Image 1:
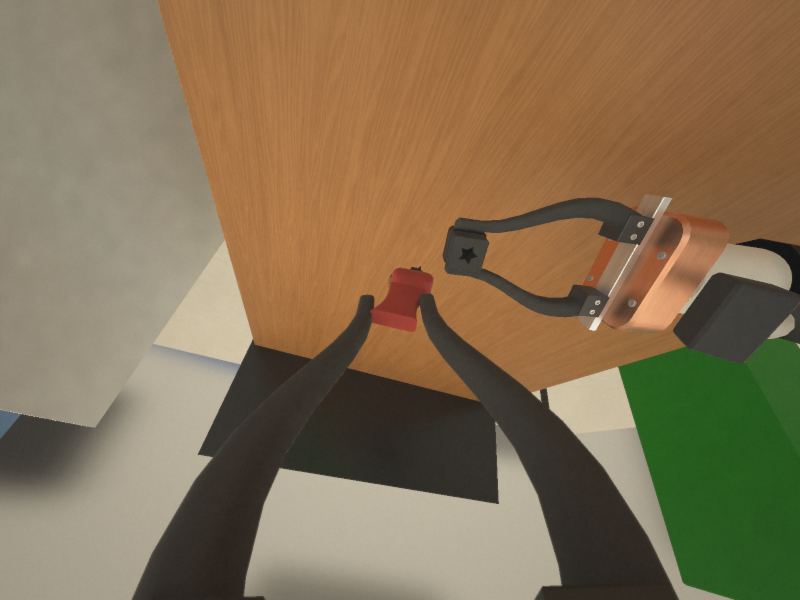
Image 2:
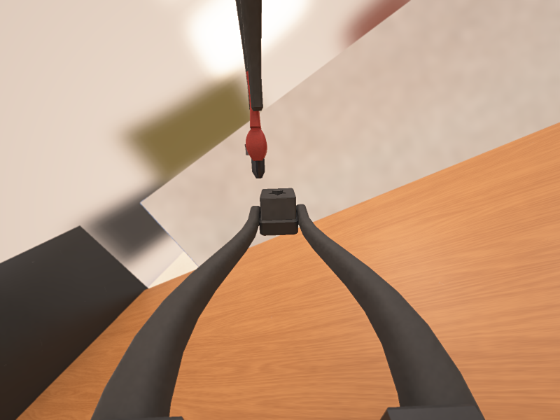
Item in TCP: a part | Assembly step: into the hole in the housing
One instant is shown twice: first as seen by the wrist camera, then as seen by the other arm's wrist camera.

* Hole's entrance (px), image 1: (468, 255)
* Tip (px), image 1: (418, 270)
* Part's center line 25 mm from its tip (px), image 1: (411, 284)
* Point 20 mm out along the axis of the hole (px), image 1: (473, 265)
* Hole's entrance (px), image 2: (277, 192)
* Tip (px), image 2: (259, 178)
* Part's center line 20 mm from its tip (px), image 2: (257, 150)
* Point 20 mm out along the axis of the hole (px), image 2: (276, 159)
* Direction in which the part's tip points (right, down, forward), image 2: [0.04, 0.97, 0.22]
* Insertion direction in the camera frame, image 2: [0.03, 0.92, 0.38]
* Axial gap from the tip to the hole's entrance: 0.0035 m
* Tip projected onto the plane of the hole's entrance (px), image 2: (259, 182)
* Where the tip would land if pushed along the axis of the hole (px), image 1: (418, 268)
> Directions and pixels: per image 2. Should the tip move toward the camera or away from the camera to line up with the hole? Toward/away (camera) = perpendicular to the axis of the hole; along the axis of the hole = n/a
Toward
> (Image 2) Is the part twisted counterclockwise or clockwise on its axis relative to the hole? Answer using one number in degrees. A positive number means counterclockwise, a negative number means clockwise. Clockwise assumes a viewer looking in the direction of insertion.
1
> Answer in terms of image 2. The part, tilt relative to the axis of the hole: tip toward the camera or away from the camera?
Toward
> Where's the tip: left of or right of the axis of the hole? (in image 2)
Left
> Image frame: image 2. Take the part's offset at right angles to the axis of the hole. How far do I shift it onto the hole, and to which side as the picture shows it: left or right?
12.1 mm to the right
